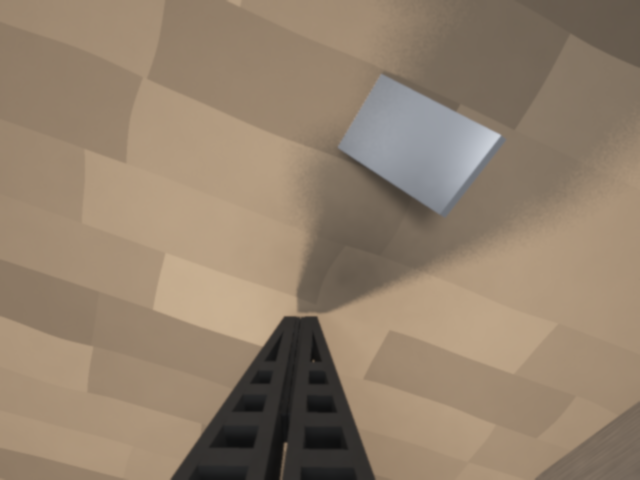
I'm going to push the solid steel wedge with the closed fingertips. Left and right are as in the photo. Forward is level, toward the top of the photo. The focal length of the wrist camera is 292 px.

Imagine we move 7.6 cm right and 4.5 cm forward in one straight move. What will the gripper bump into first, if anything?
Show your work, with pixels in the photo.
Path of the gripper's tip: (301, 327) to (530, 216)
Height above the table: 1.1 cm to 1.1 cm
Nothing is in the way.
Answer: Nothing
